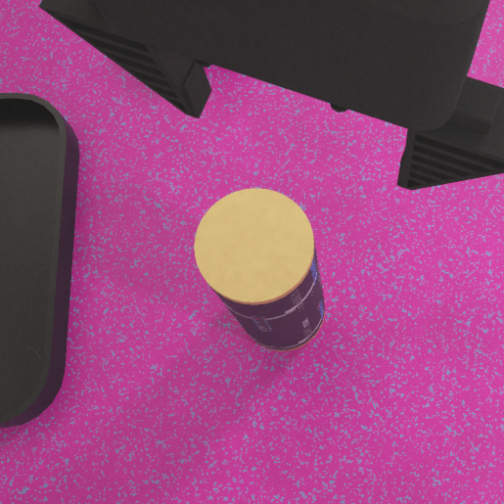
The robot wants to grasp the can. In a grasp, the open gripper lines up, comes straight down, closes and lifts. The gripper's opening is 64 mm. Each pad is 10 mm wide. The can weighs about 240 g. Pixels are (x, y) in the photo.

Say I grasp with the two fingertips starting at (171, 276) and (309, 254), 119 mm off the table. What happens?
A finger hits the can on the way in.
